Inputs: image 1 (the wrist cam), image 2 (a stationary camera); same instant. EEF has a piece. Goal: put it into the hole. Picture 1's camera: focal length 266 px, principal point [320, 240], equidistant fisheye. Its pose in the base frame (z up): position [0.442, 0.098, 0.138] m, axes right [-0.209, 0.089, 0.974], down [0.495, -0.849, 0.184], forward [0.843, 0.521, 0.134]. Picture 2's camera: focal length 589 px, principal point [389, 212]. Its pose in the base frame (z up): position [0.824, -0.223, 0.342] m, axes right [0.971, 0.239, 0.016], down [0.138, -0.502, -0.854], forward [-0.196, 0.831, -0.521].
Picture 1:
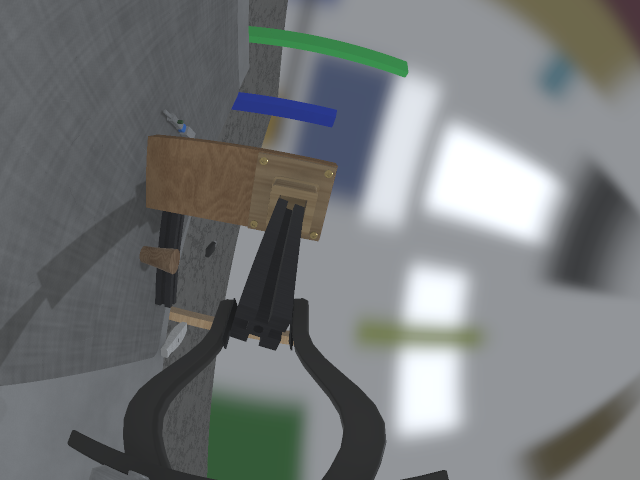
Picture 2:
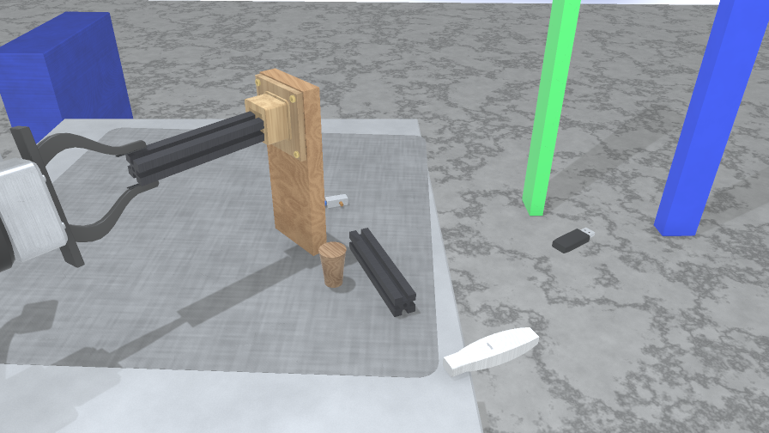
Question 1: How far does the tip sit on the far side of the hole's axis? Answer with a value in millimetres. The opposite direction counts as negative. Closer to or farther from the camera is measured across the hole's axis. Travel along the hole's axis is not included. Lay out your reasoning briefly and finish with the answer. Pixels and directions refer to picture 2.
Picture 2: tip at [257, 126], hole at [256, 122]
Picture 1: tip at [286, 214], hole at [291, 210]
Let g be the gap along the axis, d the offset away from picture 2's camera, and s the offset downward in picture 2
s ≈ 3.4 mm
In picture 2 it looks 0.4 mm out along the axis: 0.89 g + 0.46 d = 0.4
In picture 1 it looks 3.1 mm out along the axis: 0.34 g - 0.86 d + 0.39 s = 3.1
Solving: g = 1.3 mm, d = -1.6 mm
Final answer: -1.6
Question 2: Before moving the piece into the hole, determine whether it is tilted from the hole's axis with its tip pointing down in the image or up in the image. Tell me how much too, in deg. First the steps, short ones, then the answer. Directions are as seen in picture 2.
Tip at [257, 126]
50 mm back along its center line: [206, 143]
If it were straight, that would be at [204, 141]
The difference has a component of 2.6 px down in the image
At about 1.25 px/mm, that's 2.6 / 1.25 = 2.1 mm
Its tail end leans asin(2.1 / 50) = 2° that way, so its tip points up in the image
Final answer: 2° up
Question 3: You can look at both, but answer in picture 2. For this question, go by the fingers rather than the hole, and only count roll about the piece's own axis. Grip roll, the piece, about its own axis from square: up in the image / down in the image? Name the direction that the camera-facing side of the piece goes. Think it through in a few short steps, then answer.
Across its tip, its midline runs from [257, 116] to [257, 135]
Square in the fingers, that would run from [254, 114] to [260, 137]
So it's rolled about 25° down in the image
Final answer: Down
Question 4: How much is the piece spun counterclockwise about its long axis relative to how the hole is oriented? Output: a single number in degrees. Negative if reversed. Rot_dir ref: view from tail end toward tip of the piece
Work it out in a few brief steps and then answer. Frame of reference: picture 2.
Across its tip, its midline runs from [257, 116] to [257, 135]
Matched to the hole, that would run from [255, 115] to [258, 136]
So it's rolled about 10° clockwise
Final answer: -10
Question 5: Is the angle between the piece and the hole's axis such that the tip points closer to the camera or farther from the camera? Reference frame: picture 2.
Farther
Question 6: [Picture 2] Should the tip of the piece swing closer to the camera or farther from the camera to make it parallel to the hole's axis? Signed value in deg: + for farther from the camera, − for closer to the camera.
-2
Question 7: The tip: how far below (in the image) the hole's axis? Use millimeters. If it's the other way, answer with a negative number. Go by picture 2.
3.4
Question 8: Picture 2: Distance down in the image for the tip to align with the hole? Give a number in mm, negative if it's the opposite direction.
-3.4
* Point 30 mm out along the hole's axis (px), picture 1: [288, 226]
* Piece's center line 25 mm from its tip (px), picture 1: [282, 228]
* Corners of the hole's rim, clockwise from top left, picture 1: [279, 195], [307, 200], [301, 225], [275, 220]
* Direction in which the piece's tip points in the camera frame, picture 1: [-0.01, -0.47, 0.88]
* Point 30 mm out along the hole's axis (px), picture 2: [225, 131]
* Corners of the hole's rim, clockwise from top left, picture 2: [249, 107], [261, 114], [264, 136], [251, 129]
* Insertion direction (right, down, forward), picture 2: [0.73, -0.34, 0.59]
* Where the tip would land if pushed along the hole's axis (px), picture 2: [258, 125]
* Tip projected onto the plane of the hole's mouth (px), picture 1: [287, 213]
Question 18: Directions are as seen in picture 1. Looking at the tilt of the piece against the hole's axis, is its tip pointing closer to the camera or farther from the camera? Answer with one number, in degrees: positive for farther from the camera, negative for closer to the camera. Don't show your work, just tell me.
-3
